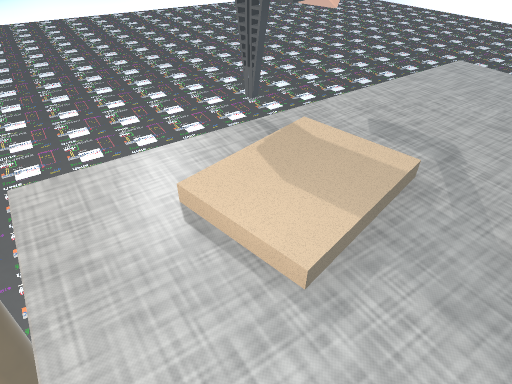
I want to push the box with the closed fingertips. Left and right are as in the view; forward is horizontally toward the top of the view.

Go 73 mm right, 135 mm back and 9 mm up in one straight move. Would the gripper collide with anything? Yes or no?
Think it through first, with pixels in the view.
Path of the gripper's tip: (251, 96) to (320, 139)
Height above the table: 25 mm to 34 mm
Nothing is in the way.
Answer: No
